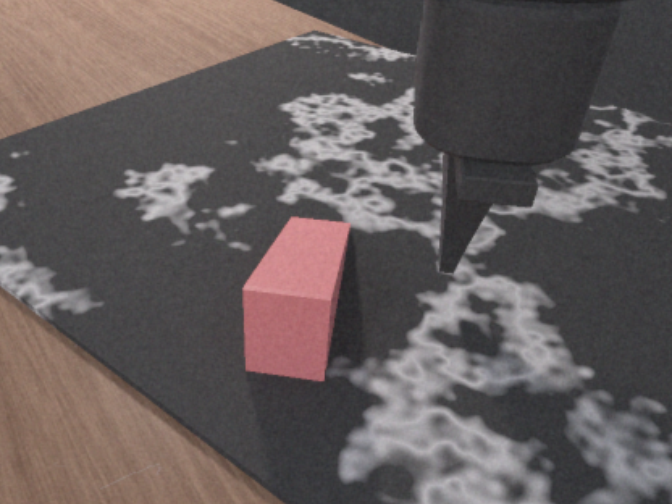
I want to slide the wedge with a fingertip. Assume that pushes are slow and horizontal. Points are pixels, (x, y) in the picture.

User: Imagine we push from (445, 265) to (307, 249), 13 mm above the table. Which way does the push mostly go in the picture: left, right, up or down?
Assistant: left

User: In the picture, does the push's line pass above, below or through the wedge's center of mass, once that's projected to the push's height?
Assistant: Above it

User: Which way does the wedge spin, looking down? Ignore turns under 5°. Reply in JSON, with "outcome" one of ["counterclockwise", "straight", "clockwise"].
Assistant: {"outcome": "counterclockwise"}
